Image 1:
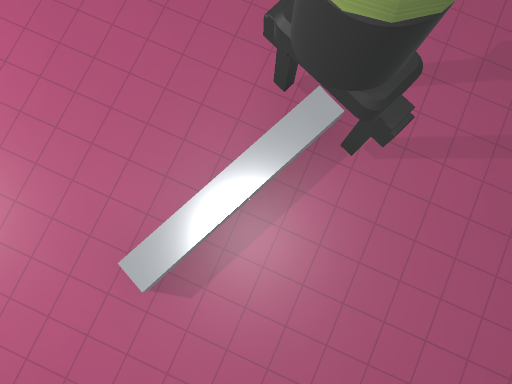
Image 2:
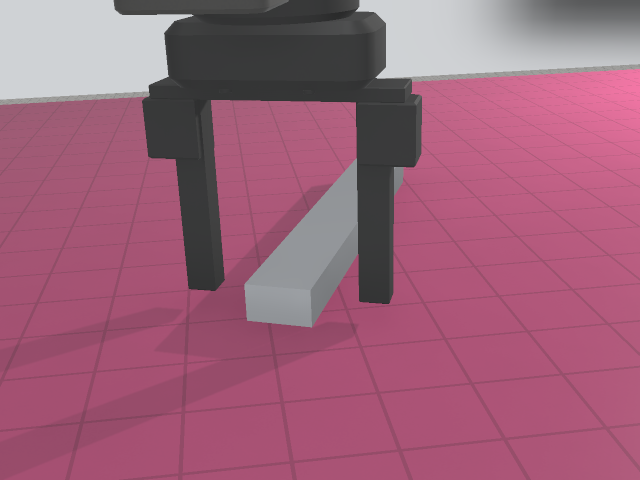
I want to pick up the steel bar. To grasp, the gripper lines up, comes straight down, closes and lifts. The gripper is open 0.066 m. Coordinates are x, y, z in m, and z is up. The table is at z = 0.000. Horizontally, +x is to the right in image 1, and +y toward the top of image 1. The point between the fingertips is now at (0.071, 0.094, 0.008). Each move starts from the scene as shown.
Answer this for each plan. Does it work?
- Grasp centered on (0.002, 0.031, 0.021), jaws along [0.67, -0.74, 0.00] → No
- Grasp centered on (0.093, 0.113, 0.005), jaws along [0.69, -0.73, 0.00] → No
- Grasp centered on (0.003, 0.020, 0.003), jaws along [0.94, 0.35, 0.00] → No
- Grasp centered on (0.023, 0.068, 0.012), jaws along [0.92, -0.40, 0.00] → No
